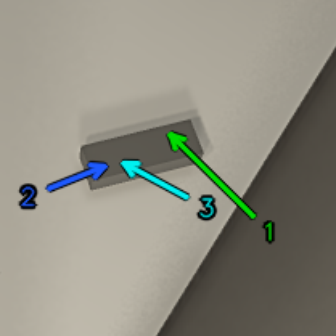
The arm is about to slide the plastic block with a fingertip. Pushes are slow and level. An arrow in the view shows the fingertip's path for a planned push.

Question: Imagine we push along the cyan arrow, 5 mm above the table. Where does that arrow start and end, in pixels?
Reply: From [186, 197] to [123, 163]

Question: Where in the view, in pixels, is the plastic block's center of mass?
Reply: [140, 154]

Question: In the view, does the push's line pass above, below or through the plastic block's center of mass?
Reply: Below it

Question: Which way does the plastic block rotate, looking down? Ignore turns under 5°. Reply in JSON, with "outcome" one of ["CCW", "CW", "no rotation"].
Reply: {"outcome": "CW"}
